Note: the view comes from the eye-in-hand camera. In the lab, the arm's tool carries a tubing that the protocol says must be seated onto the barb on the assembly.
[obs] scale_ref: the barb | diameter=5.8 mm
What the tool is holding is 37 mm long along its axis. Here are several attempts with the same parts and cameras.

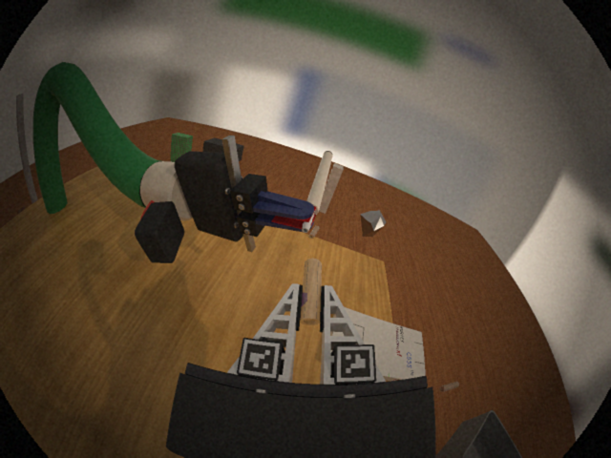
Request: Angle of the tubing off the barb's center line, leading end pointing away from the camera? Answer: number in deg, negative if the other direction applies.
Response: -0.2
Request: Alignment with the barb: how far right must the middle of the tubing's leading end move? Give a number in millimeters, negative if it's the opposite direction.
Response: -10.2
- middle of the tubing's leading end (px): (313, 263)
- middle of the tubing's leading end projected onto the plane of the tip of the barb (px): (319, 233)

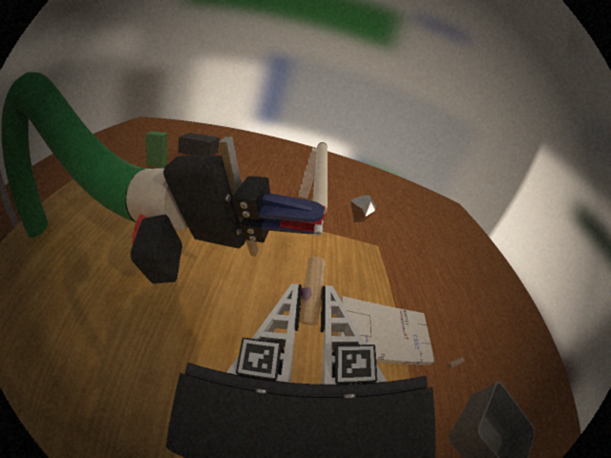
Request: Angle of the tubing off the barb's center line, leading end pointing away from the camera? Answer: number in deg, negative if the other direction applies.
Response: -8.9
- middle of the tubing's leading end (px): (316, 260)
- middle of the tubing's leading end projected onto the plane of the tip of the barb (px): (318, 232)

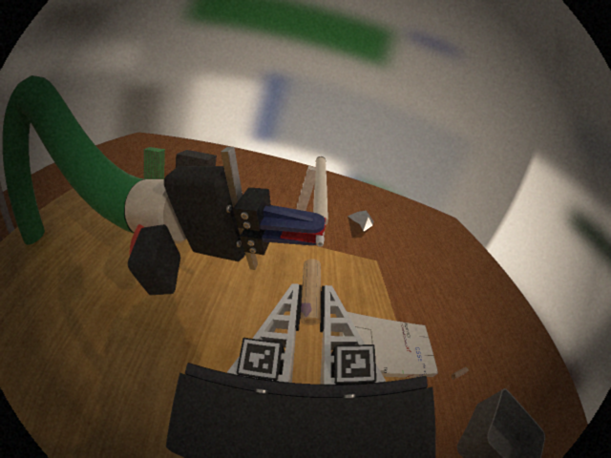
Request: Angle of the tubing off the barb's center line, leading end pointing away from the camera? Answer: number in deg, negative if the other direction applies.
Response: +0.1
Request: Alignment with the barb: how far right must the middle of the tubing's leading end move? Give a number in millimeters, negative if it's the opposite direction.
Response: +4.4
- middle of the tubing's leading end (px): (312, 264)
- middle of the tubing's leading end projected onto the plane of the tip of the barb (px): (313, 244)

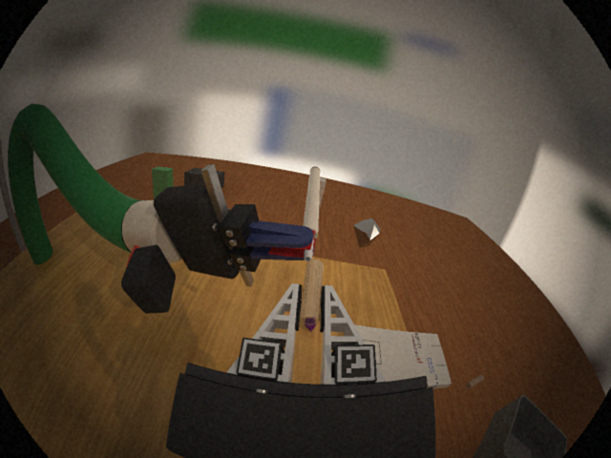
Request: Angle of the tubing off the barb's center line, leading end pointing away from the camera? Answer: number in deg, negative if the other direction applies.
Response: -1.8
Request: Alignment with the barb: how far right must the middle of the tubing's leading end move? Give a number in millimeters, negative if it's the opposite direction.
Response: -4.3
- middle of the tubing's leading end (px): (314, 264)
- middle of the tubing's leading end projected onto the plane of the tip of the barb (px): (315, 259)

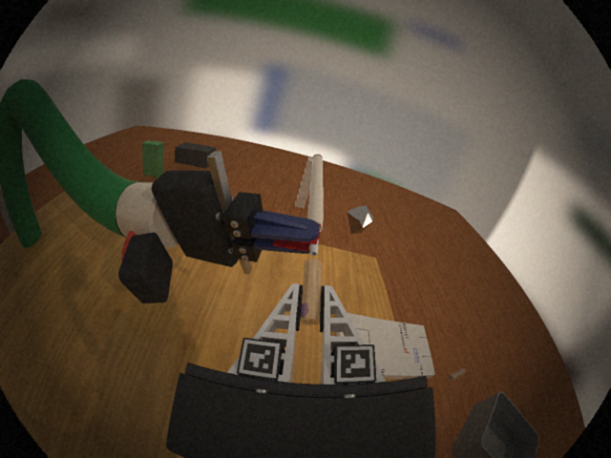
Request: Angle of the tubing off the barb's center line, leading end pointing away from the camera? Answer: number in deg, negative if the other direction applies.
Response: 0.0
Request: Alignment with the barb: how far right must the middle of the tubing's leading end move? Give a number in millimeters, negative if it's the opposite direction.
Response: 0.0
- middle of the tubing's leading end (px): (313, 263)
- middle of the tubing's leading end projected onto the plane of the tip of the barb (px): (313, 253)

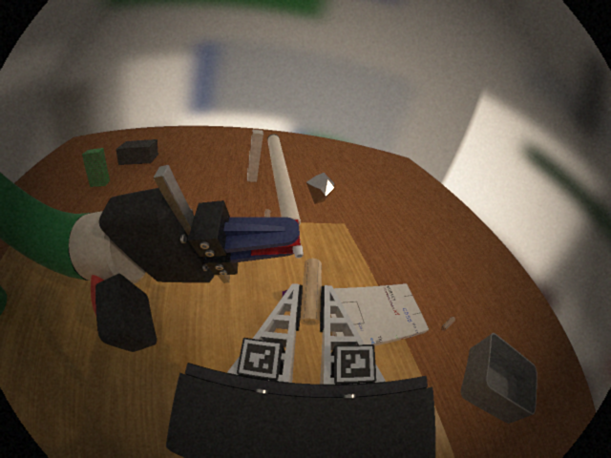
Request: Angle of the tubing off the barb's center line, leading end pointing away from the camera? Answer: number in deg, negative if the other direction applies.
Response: +11.1
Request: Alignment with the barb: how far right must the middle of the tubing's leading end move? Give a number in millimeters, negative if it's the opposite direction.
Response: -6.7
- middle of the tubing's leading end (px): (313, 263)
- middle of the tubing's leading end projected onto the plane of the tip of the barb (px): (312, 260)

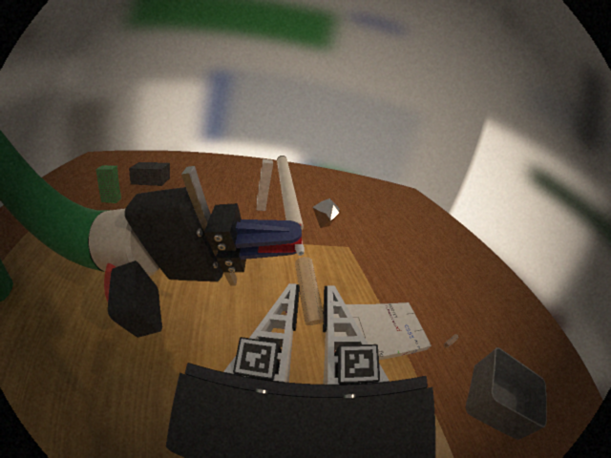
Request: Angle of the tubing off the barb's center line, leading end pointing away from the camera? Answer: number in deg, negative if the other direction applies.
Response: -5.8
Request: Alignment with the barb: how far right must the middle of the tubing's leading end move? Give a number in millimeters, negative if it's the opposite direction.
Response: -0.6
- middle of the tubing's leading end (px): (303, 261)
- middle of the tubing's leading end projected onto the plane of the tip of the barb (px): (300, 249)

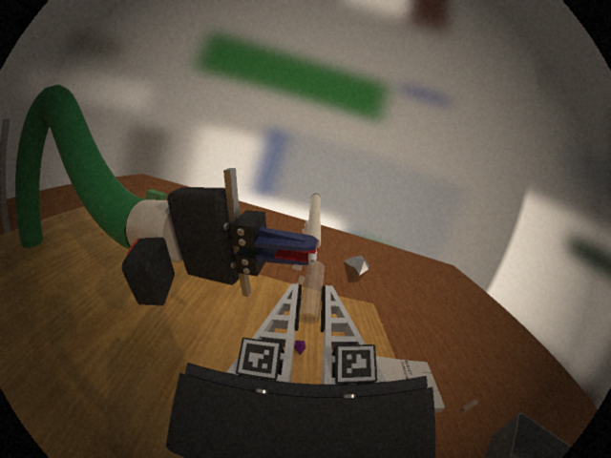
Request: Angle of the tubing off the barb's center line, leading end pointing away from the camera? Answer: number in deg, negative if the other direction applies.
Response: -7.8
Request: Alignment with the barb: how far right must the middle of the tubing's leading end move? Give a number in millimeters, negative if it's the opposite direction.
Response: -2.4
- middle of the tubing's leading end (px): (315, 266)
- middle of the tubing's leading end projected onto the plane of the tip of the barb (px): (316, 256)
